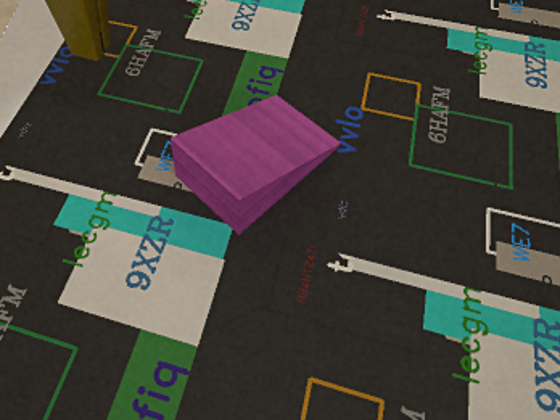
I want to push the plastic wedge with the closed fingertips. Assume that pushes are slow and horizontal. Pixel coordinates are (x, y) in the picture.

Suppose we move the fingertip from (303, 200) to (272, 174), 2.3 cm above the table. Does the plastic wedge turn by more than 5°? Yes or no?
No
